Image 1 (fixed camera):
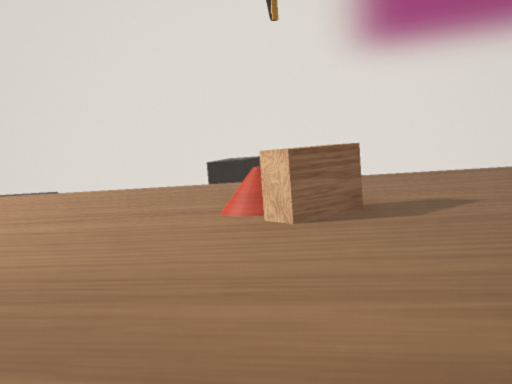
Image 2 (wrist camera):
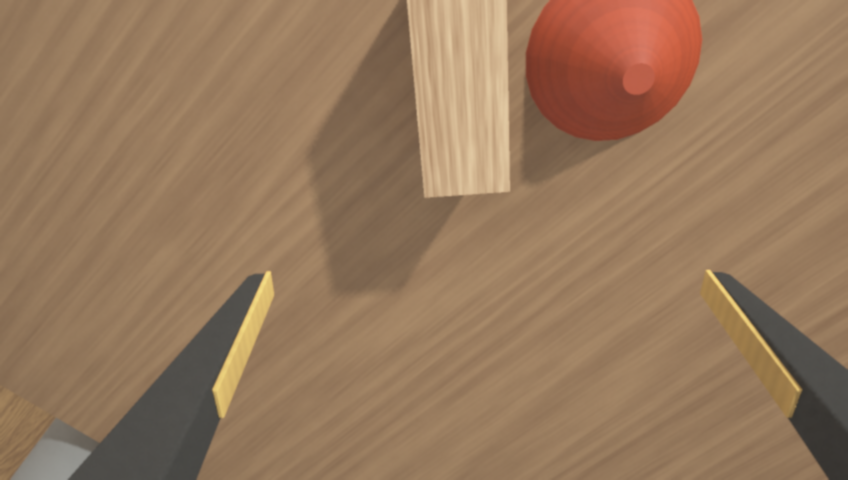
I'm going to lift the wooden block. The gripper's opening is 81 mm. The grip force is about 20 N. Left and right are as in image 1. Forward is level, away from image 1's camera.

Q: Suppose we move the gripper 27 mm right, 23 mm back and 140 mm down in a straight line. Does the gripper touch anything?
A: Yes.
